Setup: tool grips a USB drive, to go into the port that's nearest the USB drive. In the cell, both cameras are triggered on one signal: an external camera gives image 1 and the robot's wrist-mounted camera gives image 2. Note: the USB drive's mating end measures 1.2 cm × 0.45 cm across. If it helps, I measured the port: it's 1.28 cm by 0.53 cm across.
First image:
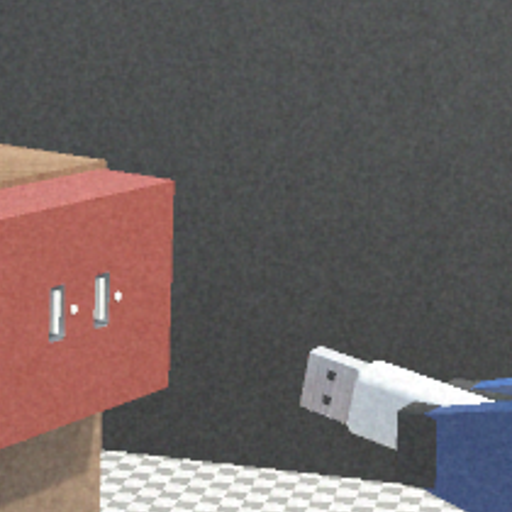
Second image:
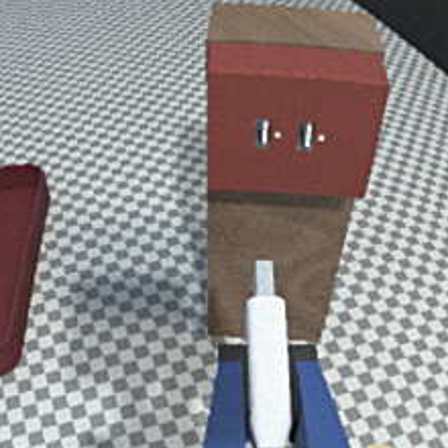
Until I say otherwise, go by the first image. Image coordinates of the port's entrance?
(57, 313)
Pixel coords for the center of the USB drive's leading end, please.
(309, 375)
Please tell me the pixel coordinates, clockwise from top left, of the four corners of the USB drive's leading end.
(309, 350), (320, 345), (310, 400), (299, 406)
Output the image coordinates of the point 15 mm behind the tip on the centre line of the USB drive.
(376, 400)
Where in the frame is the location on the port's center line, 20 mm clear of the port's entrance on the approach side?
(126, 330)
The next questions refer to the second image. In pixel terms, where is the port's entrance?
(262, 133)
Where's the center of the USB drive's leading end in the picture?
(262, 272)
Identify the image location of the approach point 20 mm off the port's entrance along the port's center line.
(262, 167)
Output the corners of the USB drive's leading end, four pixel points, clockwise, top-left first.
(255, 259), (272, 259), (269, 283), (253, 283)
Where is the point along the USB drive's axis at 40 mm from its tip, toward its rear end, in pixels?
(268, 407)
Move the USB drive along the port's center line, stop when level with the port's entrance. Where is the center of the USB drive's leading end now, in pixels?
(263, 135)
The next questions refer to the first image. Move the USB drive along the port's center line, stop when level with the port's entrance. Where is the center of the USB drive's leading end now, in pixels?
(58, 316)
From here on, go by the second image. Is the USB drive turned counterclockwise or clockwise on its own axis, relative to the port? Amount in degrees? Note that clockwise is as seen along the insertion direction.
0°
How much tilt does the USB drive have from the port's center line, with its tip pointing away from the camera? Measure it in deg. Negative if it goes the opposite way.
-8
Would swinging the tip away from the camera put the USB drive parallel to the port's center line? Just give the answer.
yes
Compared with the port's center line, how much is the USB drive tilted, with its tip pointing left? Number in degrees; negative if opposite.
3
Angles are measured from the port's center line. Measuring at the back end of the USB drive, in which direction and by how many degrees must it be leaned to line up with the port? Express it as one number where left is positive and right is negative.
+3°
